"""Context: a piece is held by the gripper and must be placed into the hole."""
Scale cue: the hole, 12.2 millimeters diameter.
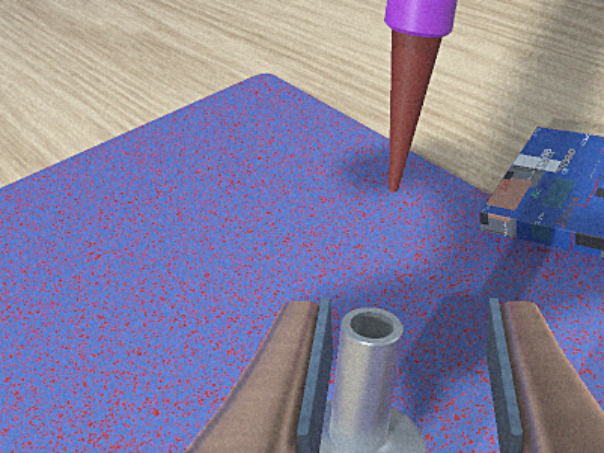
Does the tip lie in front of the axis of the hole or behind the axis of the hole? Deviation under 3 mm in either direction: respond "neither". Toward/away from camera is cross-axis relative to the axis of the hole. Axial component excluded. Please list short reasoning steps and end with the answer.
Tip at (393, 189), hole at (372, 324)
Gap along the axis ≈ 44.9 mm
Pushed straight in, it lands at (373, 339)
Its miss has a component of 14.7 px toward the viewer
Scale that way ≈ 2.24 px/mm
Offset = 14.7 / 2.24 = 6.6 mm
Answer: in front

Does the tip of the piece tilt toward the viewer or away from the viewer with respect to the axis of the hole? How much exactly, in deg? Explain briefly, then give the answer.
If it were straight, the piece would be seen about 64° from end-on
It's seen about 67° from end-on
Its back end leans 67 - 64 = 3° away from the viewer, so its tip points toward the viewer
Answer: toward, 3°

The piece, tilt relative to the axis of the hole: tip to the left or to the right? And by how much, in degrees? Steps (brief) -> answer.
Tip at (393, 189)
30 mm back along its center line: (411, 67)
If it were straight, that would be at (409, 69)
The difference has a component of 2.5 px to the right
At about 4.49 px/mm, that's 2.5 / 4.49 = 0.6 mm
Its back end leans asin(0.6 / 30) = 1° that way, so its tip points to the left
Answer: left, 1°

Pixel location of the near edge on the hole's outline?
(370, 338)

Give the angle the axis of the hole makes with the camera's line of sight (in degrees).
54°
